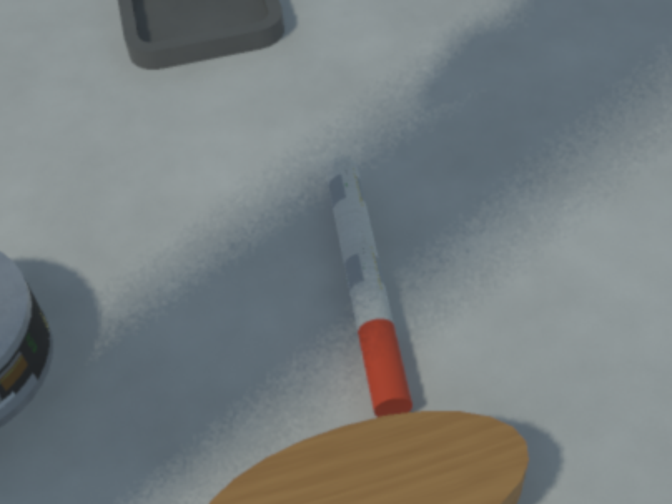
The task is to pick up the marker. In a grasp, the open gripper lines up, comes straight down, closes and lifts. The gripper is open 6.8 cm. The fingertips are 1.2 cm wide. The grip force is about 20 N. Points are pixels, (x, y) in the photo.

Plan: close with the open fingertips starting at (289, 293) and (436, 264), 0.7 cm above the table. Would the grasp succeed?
Yes.
